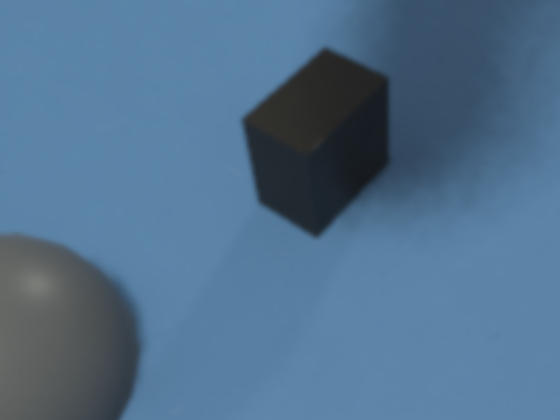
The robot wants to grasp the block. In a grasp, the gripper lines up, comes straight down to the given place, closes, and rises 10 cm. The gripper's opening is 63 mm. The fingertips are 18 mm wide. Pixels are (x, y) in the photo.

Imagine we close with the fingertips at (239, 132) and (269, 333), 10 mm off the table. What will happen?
A finger catches its edge, and pushes it aside.
